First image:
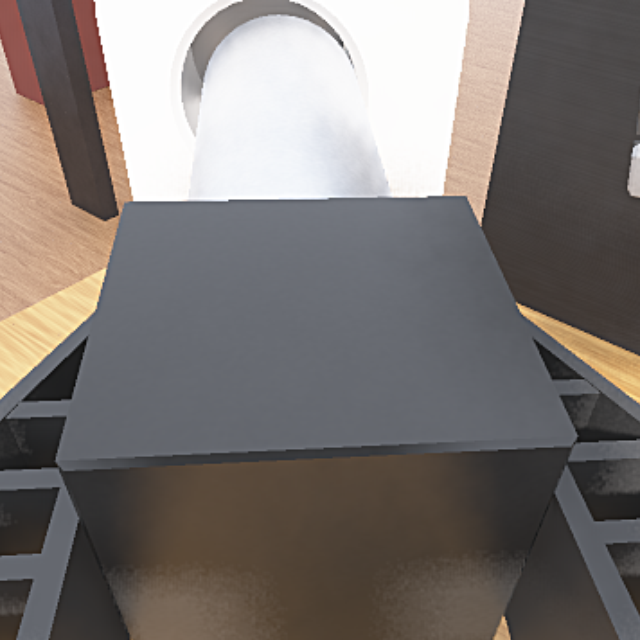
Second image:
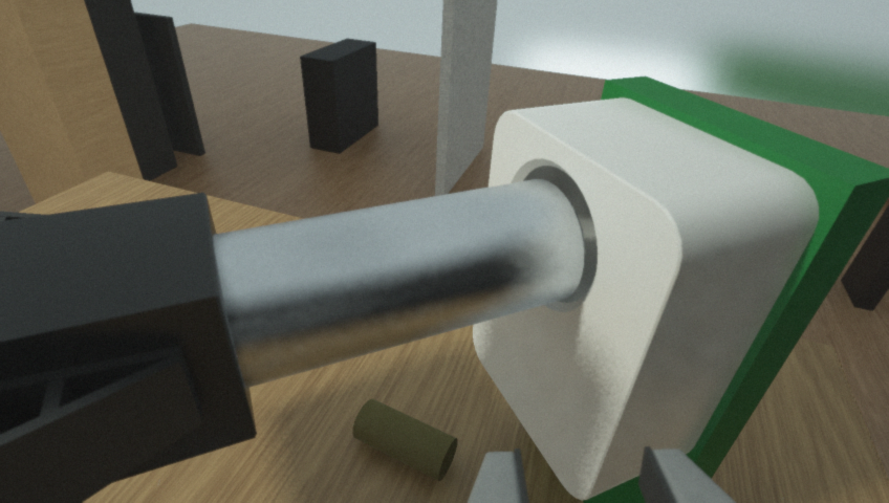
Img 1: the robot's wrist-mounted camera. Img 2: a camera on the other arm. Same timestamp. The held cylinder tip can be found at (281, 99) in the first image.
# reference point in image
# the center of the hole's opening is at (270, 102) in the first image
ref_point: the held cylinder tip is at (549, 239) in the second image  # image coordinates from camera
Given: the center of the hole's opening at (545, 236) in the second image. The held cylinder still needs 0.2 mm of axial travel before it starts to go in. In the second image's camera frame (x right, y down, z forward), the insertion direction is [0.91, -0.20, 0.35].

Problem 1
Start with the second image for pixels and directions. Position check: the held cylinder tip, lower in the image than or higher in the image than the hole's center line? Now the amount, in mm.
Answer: 0.9 mm lower

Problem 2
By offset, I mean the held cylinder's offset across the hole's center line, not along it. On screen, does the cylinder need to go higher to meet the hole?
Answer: Yes

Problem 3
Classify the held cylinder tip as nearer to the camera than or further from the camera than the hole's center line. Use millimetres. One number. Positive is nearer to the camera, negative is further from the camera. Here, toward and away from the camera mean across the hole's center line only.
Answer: 2.0

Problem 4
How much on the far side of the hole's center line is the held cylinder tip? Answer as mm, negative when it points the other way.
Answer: -2.0

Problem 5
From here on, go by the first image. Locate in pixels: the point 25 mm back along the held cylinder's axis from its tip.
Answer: (285, 152)

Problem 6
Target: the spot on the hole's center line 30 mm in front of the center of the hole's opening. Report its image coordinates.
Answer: (274, 168)

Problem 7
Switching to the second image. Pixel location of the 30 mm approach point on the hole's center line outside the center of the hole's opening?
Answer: (439, 260)

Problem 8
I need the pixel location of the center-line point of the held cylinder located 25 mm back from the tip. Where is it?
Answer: (462, 258)

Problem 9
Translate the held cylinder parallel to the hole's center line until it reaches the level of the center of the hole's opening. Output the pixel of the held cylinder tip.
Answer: (550, 239)

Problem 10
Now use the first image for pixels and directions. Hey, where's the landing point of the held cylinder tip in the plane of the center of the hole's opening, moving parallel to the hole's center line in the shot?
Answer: (281, 99)

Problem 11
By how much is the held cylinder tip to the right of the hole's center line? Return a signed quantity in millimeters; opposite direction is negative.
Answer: 2.1

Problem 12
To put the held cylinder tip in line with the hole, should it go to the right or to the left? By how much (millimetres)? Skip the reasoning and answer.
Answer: 2.1 mm left
